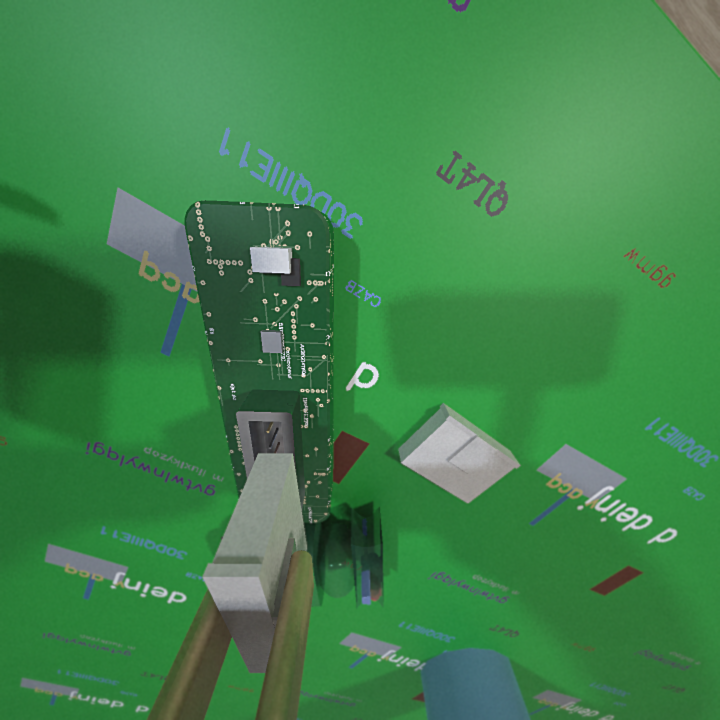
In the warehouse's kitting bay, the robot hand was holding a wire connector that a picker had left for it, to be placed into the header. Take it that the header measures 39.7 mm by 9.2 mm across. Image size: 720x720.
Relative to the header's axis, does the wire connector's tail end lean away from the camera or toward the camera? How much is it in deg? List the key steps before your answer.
If it were straight, the wire connector would be seen about 51° from end-on
It's seen about 54° from end-on
Its tail end leans 54 - 51 = 3° away from the camera, so its leading end points toward the camera
Answer: Away, 3°
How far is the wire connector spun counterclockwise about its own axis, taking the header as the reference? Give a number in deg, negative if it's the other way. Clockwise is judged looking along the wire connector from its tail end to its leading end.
+3
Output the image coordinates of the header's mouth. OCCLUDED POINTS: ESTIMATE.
[271, 474]
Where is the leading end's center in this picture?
[285, 504]
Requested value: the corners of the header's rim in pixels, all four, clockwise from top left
[248, 420], [281, 421], [290, 518], [262, 517]
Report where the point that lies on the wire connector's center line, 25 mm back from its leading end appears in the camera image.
[258, 611]
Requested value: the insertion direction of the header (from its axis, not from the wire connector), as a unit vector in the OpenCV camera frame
[0.00, -0.44, 0.90]
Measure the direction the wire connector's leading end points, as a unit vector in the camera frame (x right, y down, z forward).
[0.01, -0.49, 0.87]
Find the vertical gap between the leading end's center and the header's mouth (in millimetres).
11.0 mm
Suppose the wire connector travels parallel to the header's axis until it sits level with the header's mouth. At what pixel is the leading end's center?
[293, 475]
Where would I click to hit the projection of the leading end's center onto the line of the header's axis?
[261, 503]
